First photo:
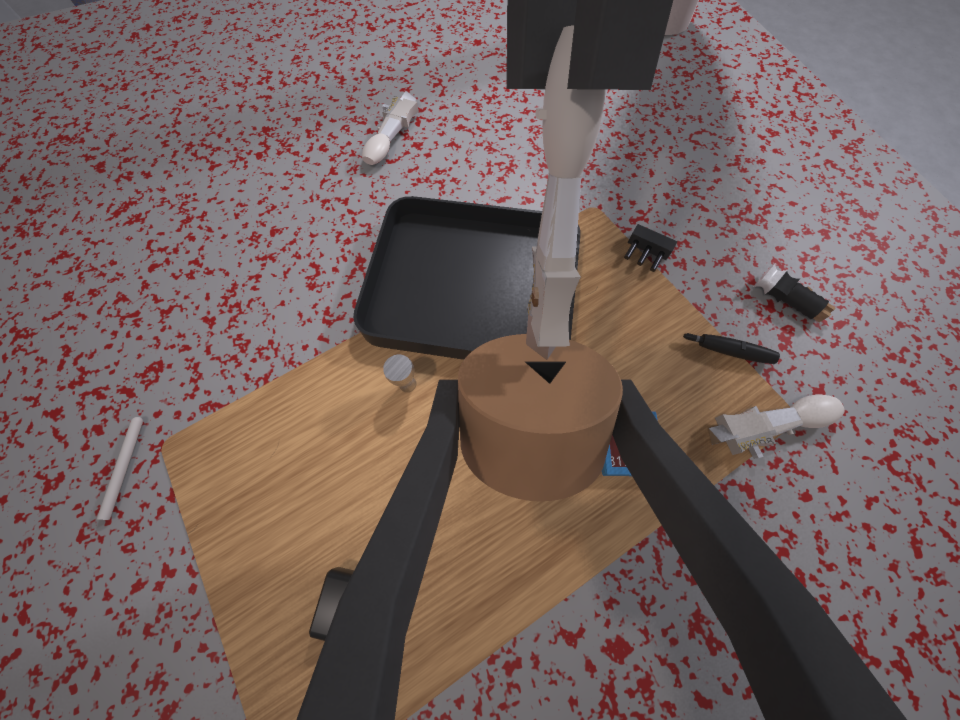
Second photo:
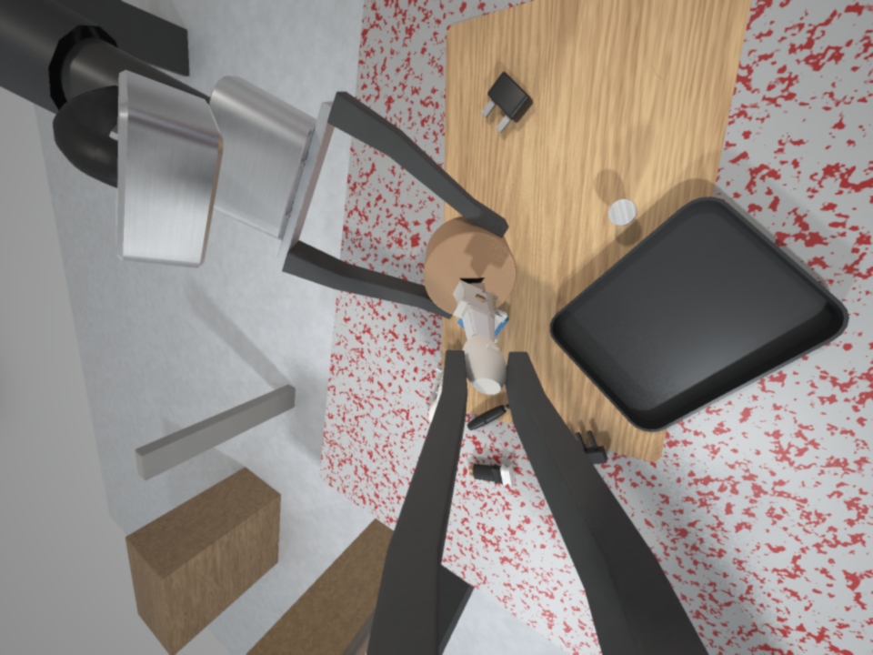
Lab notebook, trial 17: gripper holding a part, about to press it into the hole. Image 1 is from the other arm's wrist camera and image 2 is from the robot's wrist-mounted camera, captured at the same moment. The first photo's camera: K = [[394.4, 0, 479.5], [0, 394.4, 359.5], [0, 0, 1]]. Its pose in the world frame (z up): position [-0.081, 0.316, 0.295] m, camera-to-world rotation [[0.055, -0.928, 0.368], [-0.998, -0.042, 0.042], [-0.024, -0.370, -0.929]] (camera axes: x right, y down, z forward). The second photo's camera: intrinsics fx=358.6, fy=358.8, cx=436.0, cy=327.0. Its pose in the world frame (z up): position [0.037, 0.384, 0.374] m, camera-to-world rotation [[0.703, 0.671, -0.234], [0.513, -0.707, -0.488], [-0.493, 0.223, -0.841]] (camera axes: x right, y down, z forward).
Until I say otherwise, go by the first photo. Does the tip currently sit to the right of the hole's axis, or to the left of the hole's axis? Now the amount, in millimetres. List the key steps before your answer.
Tip at (543, 349), hole at (546, 368)
Gap along the axis ≈ 9.1 mm
Pushed straight in, it lands at (541, 368)
Its miss has a component of 5.0 px left
Scale that way ≈ 2.51 px/mm
Offset = 5.0 / 2.51 = 2.0 mm
Answer: 2.0 mm left

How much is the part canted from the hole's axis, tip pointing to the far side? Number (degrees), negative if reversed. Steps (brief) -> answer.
If it were straight, the part would be seen about 58° from end-on
It's seen about 56° from end-on
Its tail end leans 58 - 56 = 2° to the near side, so its tip points to the far side
Answer: 2

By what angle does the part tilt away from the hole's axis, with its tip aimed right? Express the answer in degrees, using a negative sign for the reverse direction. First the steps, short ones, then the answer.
Tip at (543, 349)
50 mm back along its center line: (559, 219)
If it were straight, that would be at (557, 218)
The difference has a component of 1.4 px right
At about 3.19 px/mm, that's 1.4 / 3.19 = 0.4 mm
Its tail end leans asin(0.4 / 50) = 0° that way
Answer: 0

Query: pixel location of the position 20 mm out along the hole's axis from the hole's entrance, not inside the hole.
(551, 325)

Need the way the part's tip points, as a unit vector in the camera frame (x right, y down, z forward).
[0.00, 0.81, 0.58]

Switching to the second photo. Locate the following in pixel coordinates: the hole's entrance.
(471, 284)

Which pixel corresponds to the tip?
(474, 288)

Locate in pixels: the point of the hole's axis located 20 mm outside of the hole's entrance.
(474, 298)

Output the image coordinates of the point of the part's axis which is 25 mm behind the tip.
(476, 306)

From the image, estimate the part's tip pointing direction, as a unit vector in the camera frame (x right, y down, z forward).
[0.03, -0.55, 0.84]

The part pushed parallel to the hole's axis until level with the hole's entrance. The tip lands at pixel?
(473, 282)
